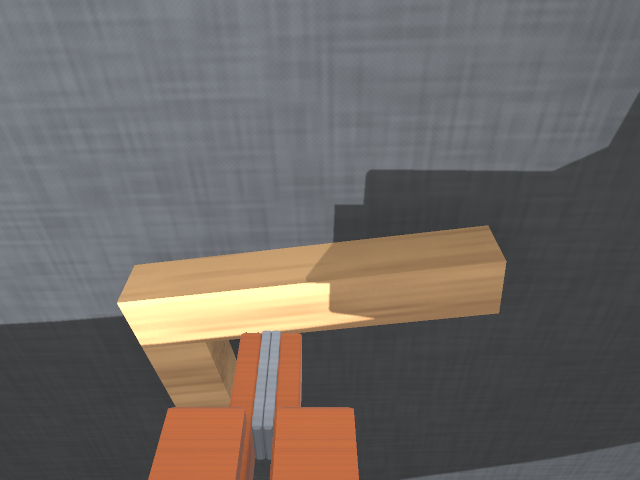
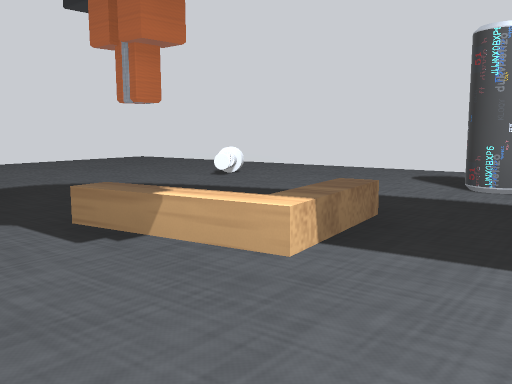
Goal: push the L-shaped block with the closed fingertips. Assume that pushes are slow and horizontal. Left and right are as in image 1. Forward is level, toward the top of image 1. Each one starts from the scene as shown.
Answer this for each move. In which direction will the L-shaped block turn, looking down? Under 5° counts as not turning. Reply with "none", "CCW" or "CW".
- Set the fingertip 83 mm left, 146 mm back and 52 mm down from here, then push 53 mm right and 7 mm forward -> CCW
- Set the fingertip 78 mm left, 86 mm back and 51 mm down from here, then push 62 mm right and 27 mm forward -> none
